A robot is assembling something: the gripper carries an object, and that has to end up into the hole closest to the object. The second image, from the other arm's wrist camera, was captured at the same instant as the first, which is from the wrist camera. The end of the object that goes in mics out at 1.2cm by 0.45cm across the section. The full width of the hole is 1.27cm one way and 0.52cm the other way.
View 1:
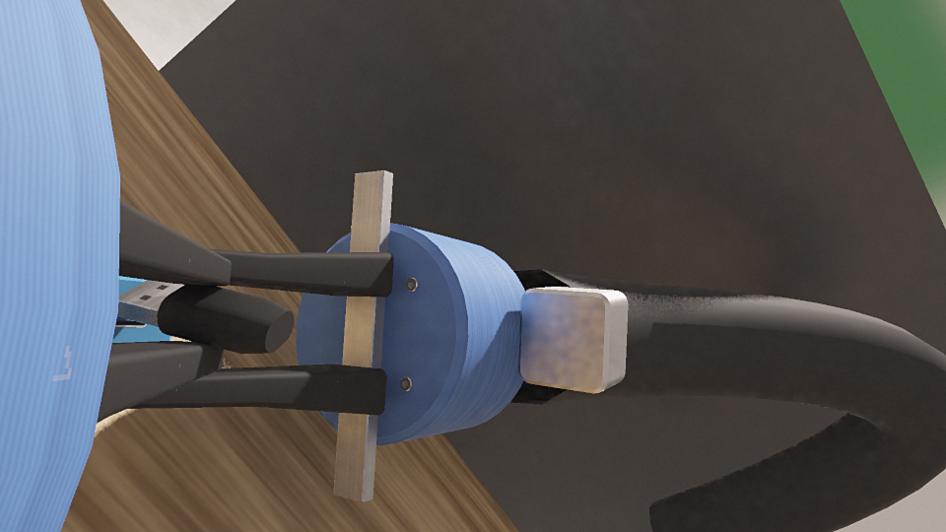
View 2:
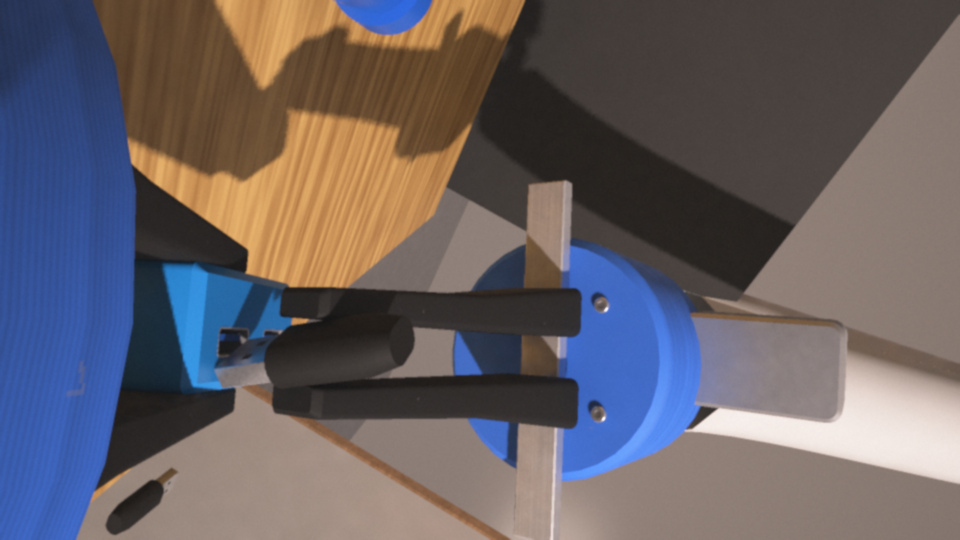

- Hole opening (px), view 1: (120, 313)
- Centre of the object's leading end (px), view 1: (134, 296)
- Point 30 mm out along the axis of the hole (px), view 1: (215, 318)
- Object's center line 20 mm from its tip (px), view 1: (210, 314)
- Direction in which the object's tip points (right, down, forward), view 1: [-0.96, -0.20, 0.22]
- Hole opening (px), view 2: (233, 342)
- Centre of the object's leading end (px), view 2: (235, 363)
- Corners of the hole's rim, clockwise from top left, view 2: (220, 328), (248, 330), (245, 354), (217, 355)
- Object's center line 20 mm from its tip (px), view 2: (321, 351)
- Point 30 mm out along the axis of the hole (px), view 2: (378, 349)
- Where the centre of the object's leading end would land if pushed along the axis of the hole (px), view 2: (227, 362)
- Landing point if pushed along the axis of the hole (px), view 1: (129, 295)
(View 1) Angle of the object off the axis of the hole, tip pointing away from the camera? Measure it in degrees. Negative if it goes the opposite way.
-15
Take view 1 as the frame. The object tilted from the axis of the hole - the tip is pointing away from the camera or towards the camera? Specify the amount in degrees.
15 deg towards
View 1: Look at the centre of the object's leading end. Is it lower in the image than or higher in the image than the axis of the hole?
Higher
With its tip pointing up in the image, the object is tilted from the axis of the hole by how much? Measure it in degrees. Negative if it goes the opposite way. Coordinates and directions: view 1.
10
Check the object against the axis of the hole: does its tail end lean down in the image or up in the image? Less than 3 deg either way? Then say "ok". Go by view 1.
Down
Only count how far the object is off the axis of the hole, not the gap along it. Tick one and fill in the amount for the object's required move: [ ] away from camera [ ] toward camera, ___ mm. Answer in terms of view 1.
Toward camera, 1.8 mm
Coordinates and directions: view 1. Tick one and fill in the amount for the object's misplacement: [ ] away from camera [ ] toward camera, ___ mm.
Away from camera, 1.8 mm
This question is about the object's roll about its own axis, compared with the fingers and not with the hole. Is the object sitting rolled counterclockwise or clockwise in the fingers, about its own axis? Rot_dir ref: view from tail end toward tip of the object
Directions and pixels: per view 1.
Counterclockwise
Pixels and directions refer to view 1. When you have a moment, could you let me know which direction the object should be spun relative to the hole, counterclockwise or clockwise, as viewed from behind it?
Clockwise
